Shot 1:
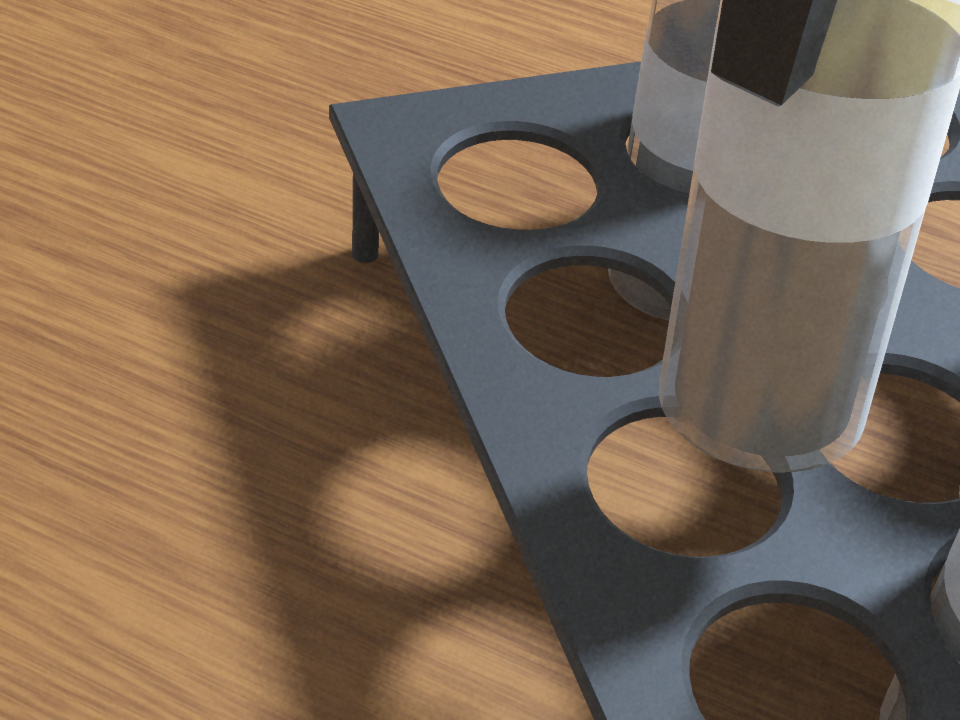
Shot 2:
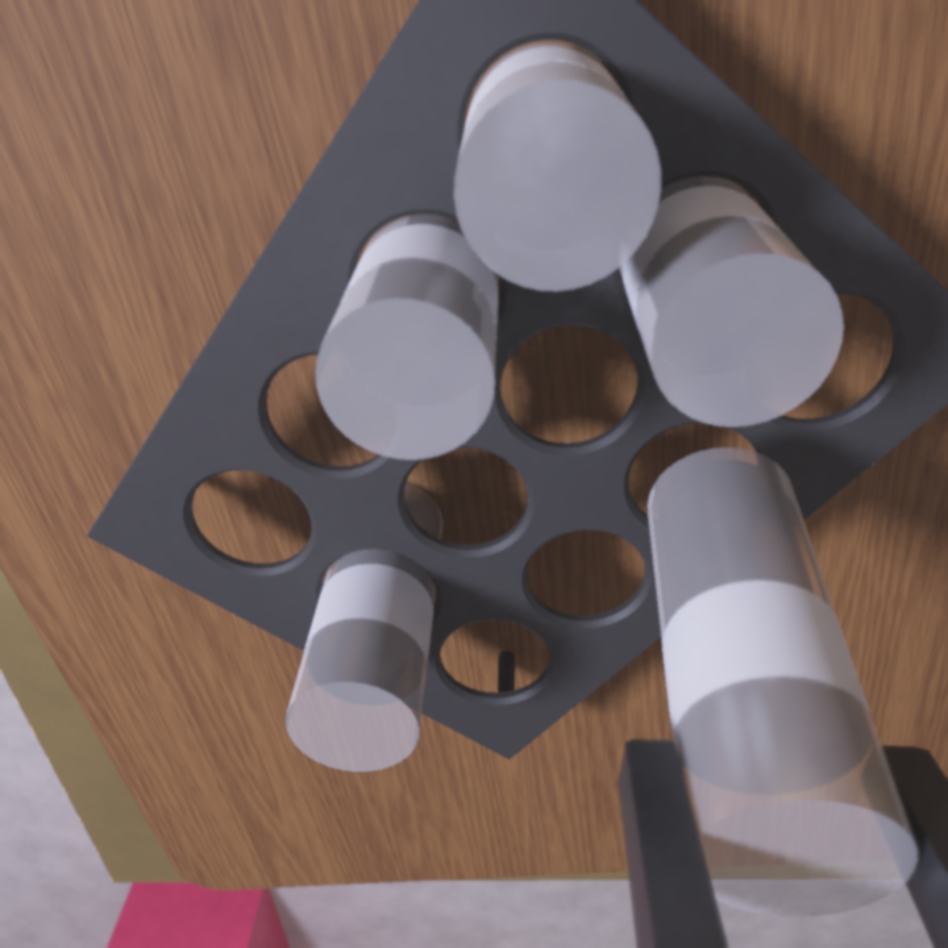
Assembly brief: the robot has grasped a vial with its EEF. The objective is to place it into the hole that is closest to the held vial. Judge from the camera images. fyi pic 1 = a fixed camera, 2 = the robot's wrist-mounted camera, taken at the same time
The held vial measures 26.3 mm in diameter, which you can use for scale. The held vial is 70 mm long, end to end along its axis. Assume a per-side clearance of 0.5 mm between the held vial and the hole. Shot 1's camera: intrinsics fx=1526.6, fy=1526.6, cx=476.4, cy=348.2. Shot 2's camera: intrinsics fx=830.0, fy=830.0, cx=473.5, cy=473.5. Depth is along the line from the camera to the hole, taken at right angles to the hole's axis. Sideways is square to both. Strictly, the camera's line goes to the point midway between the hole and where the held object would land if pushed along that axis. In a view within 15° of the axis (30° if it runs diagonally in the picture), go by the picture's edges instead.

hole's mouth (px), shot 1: [686, 472]
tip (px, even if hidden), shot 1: [760, 406]
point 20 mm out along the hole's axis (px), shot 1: [711, 370]
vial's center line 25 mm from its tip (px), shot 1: [794, 247]
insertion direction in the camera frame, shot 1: [-0.06, 0.72, 0.70]
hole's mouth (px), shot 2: [694, 482]
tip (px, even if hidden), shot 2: [718, 502]
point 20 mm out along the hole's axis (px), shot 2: [714, 539]
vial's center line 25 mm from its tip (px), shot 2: [739, 596]
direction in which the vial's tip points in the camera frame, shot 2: [0.10, -0.59, 0.80]
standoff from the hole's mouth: 18.2 mm
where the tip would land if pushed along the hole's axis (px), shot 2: [700, 451]
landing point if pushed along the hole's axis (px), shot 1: [734, 498]
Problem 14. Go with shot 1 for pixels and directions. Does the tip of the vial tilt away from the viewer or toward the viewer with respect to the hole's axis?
toward
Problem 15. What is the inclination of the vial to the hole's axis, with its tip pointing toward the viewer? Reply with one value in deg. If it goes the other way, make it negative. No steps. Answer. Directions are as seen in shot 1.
4
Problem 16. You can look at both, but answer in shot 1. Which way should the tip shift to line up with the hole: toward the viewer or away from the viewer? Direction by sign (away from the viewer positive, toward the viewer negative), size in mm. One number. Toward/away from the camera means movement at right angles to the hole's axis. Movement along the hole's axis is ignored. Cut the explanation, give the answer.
2.3
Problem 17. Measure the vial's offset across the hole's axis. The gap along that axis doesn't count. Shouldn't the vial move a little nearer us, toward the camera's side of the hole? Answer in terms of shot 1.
No
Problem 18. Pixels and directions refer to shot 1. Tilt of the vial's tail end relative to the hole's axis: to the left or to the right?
left
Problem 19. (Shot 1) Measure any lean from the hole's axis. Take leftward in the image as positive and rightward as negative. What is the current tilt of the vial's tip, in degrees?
-2°
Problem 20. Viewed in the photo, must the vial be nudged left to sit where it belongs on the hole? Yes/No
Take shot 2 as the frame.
Yes
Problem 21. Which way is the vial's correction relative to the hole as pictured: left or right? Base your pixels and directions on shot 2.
Left
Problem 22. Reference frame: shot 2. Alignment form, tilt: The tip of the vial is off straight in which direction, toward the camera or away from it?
The tip is off straight by 2° toward the camera.
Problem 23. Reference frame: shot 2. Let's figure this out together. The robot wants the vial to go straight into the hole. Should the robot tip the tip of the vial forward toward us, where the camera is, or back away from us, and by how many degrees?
Back away from us, 2 degrees.
